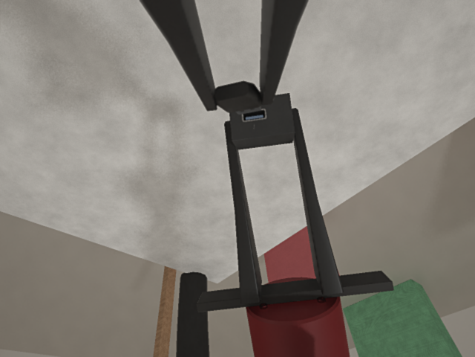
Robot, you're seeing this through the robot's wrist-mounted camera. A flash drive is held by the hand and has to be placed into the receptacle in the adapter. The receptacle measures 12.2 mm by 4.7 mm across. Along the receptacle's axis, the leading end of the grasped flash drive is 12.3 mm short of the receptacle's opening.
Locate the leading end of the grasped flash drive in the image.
(249, 108)
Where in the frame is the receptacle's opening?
(254, 115)
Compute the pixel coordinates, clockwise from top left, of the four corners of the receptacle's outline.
(242, 112), (264, 109), (265, 117), (243, 121)
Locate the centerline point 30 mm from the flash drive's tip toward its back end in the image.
(231, 91)
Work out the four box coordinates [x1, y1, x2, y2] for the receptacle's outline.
[242, 109, 265, 121]
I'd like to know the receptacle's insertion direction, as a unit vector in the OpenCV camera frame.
[0.13, 0.13, 0.98]
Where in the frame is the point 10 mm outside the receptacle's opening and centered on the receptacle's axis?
(252, 108)
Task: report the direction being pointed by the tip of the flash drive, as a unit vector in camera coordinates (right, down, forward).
[0.28, 0.01, 0.96]
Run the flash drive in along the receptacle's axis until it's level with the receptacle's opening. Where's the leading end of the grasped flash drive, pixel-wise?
(251, 116)
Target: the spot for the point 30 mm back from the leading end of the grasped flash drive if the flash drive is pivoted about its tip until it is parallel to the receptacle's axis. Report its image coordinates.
(242, 82)
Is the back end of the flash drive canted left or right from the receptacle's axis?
Left
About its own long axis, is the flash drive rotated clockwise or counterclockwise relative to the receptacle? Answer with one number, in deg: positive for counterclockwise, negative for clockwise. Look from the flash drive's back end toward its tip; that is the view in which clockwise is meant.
0
